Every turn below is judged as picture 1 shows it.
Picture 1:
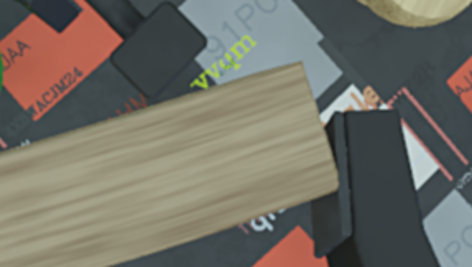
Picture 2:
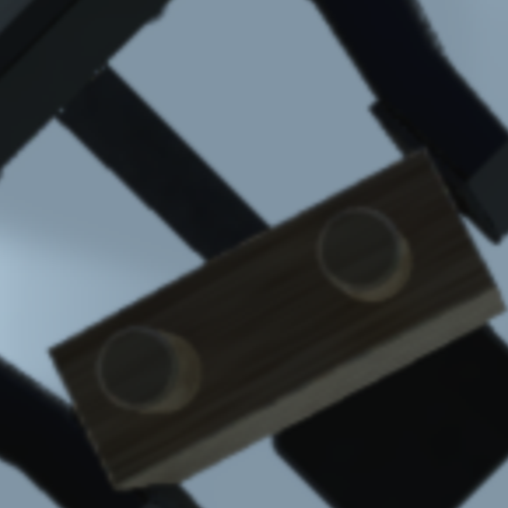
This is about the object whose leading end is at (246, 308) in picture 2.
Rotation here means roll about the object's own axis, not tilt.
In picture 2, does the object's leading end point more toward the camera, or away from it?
Toward

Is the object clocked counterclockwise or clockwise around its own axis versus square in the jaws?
Counterclockwise

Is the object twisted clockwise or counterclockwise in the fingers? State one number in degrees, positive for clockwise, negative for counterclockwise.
-18
